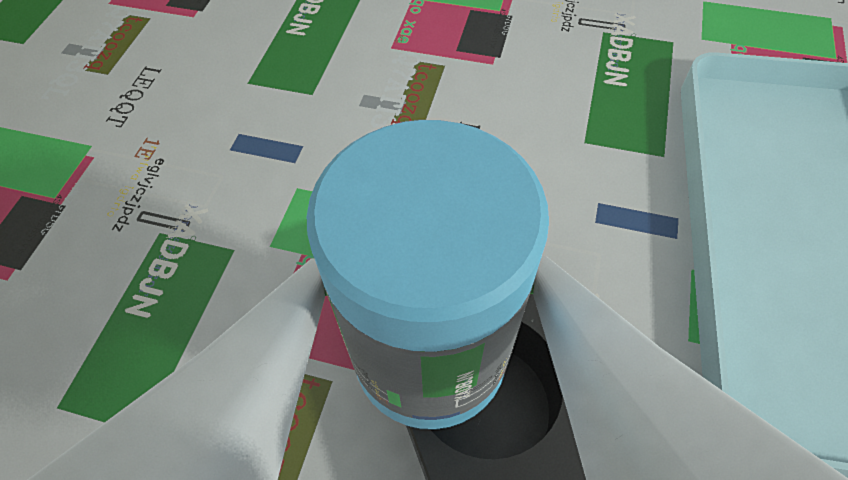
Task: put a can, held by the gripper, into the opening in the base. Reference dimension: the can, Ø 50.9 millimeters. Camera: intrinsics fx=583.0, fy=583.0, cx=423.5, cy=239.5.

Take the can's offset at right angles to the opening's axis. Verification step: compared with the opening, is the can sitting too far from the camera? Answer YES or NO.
YES
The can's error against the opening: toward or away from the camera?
Away
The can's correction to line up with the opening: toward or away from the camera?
Toward
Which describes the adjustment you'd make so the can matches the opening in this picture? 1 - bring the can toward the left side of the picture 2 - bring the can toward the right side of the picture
2
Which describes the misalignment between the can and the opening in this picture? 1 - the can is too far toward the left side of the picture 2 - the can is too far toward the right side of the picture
1
